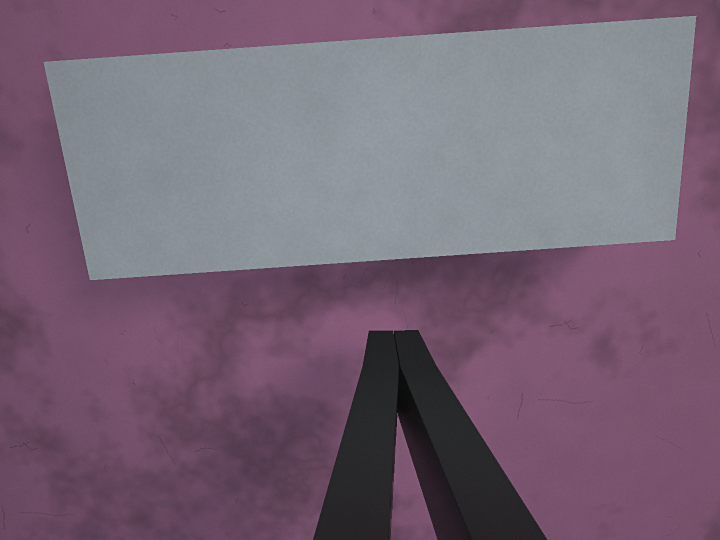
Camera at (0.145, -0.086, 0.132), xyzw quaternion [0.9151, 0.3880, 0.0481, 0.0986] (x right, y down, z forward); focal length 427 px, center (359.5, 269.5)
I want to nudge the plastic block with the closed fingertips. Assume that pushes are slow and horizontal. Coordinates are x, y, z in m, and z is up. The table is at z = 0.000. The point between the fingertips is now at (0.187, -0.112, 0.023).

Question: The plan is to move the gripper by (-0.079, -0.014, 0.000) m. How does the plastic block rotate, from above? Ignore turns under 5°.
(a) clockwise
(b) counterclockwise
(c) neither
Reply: a
